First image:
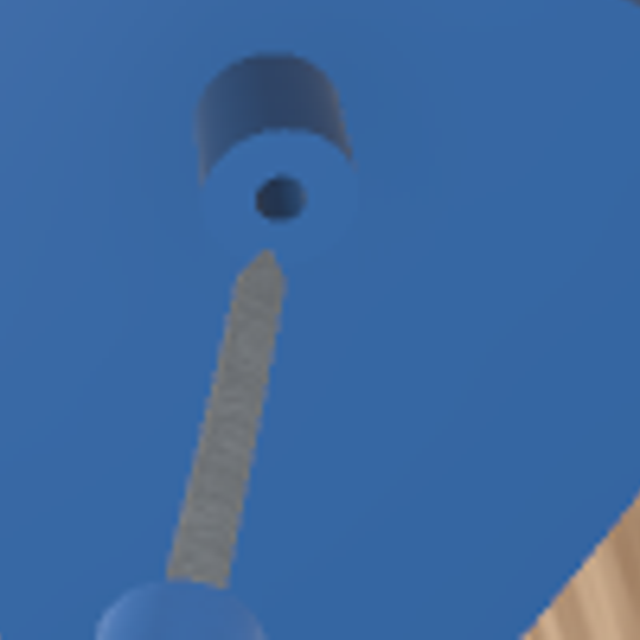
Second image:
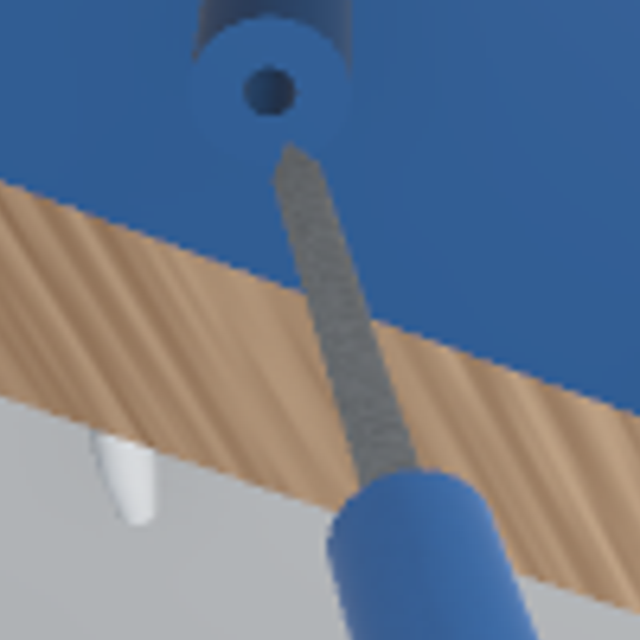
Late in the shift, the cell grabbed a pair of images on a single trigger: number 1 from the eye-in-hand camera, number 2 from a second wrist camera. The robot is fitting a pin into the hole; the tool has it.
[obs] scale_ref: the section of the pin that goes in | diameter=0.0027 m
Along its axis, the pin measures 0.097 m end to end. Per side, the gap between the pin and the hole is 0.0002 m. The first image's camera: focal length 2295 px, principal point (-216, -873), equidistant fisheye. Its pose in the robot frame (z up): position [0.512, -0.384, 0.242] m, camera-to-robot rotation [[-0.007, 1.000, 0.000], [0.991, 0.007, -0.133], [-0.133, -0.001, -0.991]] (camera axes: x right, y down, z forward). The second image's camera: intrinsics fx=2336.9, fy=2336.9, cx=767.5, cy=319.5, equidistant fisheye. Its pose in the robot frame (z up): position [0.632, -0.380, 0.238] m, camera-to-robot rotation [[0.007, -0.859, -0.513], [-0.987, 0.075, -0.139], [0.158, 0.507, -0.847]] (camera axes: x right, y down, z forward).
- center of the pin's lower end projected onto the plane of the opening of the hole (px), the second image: (291, 92)

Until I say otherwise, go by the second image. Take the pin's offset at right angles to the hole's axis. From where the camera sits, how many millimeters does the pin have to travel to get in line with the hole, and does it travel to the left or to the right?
1.2 mm, to the left

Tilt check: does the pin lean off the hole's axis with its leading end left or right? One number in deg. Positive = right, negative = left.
-9

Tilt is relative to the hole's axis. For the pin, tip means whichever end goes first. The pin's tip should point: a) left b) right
b
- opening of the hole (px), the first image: (280, 199)
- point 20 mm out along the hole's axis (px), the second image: (258, 261)
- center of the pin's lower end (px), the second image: (288, 146)
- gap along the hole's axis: 7.1 mm
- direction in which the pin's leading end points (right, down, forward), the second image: [-0.31, -0.49, 0.82]
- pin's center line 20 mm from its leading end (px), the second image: (343, 325)
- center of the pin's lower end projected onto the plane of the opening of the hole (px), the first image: (260, 197)
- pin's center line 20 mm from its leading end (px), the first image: (229, 431)
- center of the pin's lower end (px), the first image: (267, 251)
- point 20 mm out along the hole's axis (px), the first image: (306, 365)
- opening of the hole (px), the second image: (269, 92)

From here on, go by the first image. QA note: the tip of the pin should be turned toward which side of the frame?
Left

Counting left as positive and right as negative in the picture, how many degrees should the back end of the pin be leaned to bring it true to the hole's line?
-9°
